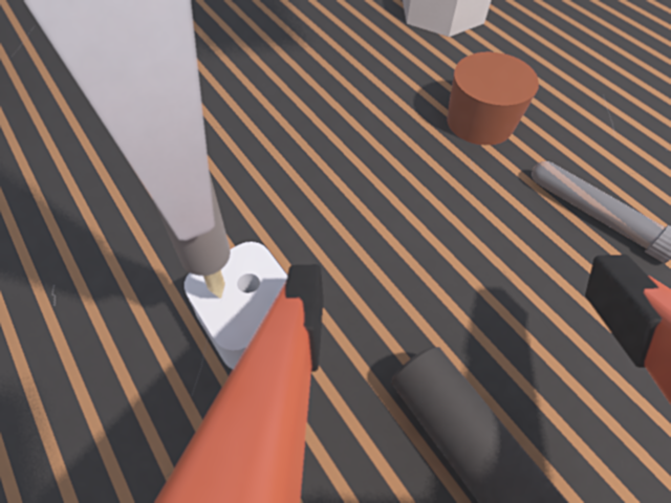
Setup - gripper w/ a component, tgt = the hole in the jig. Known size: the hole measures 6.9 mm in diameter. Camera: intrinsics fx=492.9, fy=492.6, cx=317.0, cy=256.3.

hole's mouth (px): (248, 283)
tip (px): (220, 297)
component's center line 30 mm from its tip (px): (200, 239)
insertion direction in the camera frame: [0.00, 0.54, 0.84]
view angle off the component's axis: 29.6°
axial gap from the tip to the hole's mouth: 0.2 mm
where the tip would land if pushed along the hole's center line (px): (220, 297)

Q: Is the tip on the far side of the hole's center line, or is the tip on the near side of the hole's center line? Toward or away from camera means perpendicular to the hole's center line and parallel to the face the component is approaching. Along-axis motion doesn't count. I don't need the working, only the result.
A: near side

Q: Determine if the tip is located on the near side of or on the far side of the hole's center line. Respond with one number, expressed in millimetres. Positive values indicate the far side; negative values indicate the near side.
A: -2.1

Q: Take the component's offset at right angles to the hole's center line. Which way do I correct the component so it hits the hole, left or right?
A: right

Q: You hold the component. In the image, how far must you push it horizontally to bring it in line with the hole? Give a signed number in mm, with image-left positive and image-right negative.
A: -8.9 mm
